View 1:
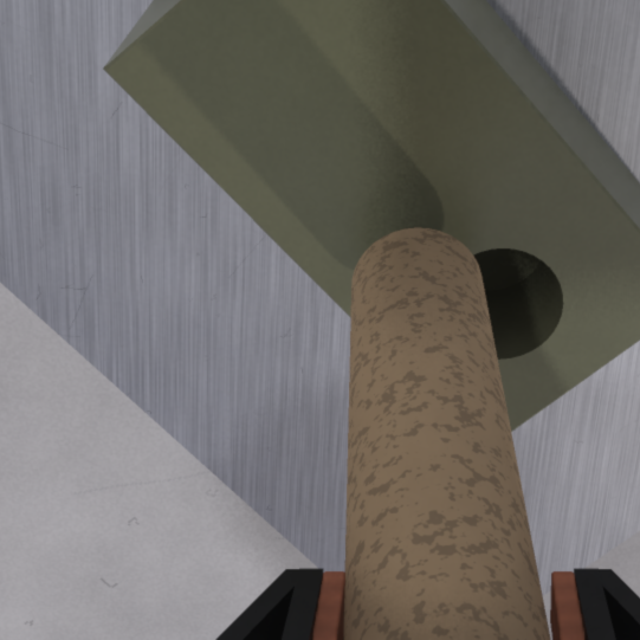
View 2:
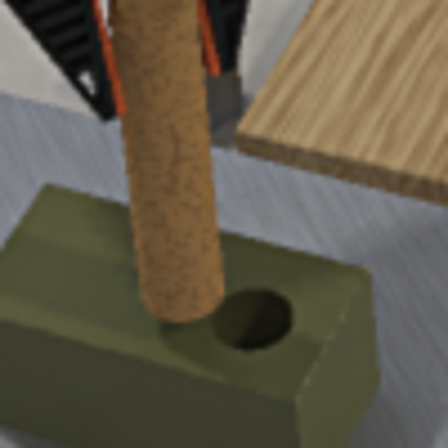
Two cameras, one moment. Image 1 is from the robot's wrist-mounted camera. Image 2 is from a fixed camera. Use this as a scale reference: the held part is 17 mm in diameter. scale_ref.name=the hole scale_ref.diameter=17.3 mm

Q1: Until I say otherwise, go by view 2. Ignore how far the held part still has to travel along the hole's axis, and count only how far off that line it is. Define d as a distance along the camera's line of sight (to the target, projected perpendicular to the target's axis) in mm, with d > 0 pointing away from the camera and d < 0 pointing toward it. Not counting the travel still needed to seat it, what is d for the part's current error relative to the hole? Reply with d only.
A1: 2.8
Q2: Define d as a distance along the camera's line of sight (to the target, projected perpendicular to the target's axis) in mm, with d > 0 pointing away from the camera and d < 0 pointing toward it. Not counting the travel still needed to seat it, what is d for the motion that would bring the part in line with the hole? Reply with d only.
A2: -2.8
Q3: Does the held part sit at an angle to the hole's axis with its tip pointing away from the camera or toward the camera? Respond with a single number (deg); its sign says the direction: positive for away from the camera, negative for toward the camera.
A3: 0
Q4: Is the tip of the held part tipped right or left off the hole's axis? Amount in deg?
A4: 1 degree left
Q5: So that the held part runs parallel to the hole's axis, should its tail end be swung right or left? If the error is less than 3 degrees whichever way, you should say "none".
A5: none
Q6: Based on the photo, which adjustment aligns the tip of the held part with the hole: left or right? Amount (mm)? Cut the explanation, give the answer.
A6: 13.4 mm right
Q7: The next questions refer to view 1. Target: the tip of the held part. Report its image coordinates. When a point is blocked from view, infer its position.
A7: [416, 280]
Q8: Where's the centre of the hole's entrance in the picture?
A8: [501, 304]
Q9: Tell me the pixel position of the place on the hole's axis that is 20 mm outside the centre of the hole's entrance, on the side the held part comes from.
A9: [513, 381]
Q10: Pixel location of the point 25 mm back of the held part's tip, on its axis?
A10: [424, 380]
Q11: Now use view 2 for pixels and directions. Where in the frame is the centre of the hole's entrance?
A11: [252, 319]
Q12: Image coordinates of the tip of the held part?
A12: [183, 297]
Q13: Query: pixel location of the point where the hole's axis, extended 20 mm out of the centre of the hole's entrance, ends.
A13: [244, 252]
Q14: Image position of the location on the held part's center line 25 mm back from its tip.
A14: [174, 212]
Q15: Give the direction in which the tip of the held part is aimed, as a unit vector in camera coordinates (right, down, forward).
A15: [0.00, 0.76, 0.65]
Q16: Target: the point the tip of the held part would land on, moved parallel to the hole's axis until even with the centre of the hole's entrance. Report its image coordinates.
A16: [186, 318]
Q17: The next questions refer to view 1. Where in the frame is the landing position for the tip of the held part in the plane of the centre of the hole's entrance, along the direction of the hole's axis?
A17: [415, 259]
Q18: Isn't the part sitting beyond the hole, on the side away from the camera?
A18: No
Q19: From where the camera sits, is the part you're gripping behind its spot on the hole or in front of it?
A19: In front
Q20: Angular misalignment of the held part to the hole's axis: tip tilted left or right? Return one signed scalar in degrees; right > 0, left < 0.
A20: -1
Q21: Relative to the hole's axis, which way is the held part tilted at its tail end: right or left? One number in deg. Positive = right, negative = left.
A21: 1
